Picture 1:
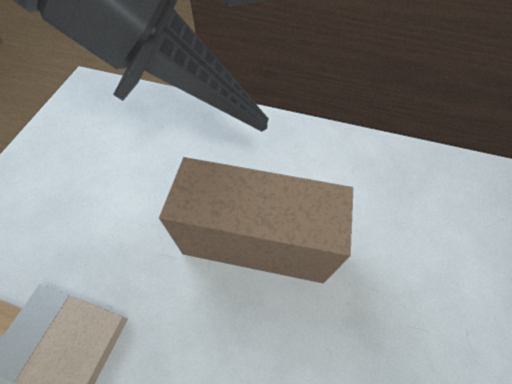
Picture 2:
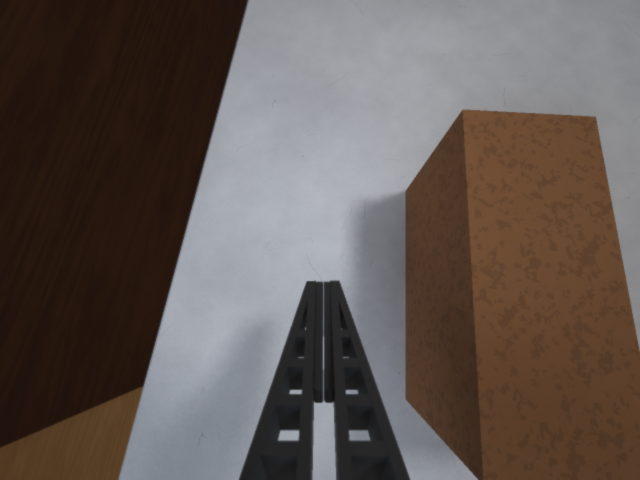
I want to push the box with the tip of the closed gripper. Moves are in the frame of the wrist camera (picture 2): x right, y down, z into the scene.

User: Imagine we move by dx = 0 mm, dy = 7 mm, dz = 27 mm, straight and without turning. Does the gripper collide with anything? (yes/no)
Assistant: no
